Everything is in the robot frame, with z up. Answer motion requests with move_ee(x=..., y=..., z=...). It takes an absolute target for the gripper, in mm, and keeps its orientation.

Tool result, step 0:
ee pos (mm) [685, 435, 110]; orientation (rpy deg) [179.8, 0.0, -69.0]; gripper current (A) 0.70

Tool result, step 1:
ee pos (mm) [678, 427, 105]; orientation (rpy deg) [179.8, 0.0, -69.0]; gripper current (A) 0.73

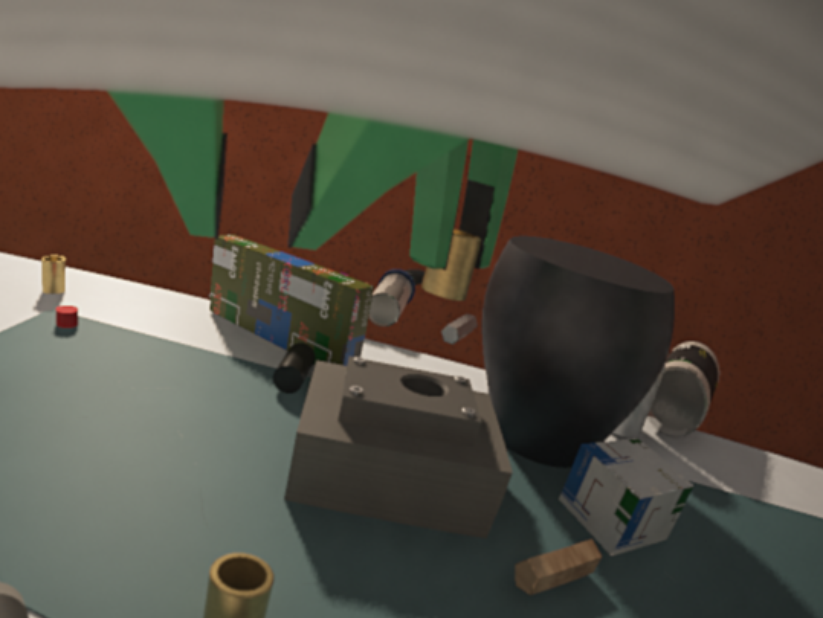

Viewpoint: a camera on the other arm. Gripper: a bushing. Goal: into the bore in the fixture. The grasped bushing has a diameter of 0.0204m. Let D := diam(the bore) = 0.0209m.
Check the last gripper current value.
0.73 A

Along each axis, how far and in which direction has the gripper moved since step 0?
[-7, -8, -5]

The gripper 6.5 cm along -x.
move_ee(x=613, y=427, z=105)
